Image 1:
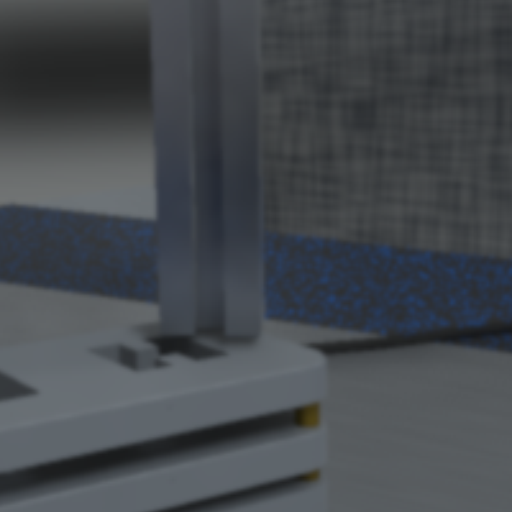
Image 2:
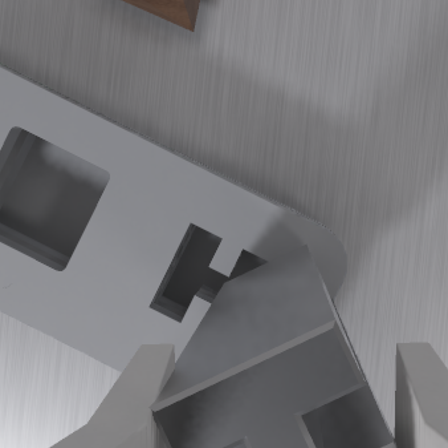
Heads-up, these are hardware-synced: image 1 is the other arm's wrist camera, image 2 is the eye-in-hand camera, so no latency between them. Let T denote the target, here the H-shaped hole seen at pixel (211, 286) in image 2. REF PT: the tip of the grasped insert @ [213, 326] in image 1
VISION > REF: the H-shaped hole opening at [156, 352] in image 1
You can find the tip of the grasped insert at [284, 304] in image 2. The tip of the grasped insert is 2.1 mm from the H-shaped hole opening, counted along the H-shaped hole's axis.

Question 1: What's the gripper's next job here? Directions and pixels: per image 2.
Turn the grasped insert 38° anticlockwise, as seen from its rear end. Move the grasped insert 17.0 mm to the left and 4.0 mm toward the top of the picture. Then push it straight in.
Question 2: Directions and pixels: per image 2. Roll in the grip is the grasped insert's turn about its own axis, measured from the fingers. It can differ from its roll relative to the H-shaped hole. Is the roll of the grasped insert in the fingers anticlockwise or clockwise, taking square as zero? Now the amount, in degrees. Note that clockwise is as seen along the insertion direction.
25° anticlockwise
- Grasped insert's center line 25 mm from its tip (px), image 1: [211, 211]
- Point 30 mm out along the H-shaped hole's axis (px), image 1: [151, 207]
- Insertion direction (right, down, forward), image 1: [0.03, 0.98, 0.22]
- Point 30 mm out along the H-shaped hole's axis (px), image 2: [198, 303]
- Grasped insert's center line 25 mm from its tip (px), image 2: [284, 321]
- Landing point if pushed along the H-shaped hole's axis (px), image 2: [284, 303]
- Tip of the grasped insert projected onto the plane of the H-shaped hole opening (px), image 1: [214, 336]
